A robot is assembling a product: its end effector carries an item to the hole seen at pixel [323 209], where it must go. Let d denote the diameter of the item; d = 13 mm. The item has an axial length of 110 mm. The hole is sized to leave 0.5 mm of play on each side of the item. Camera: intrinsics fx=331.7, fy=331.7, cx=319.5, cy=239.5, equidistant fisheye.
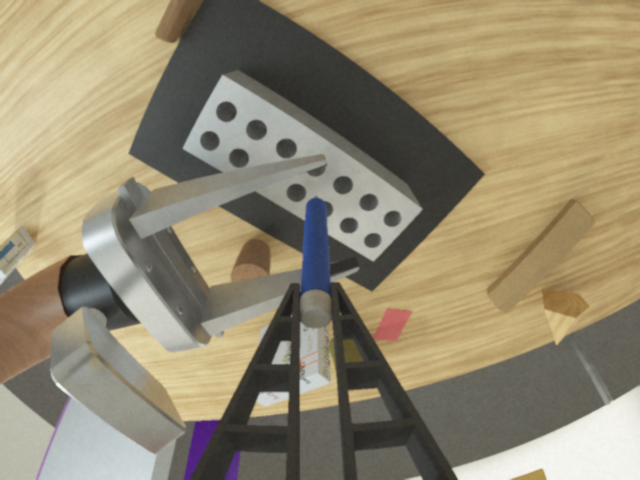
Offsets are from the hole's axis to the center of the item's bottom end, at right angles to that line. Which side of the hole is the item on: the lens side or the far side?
the lens side
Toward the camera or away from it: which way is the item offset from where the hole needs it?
Toward
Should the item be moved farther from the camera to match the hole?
Yes
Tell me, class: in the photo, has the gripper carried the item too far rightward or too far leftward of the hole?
It has carried it too far leftward.
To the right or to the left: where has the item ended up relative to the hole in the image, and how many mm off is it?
To the left, 5 mm
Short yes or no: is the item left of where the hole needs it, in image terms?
Yes
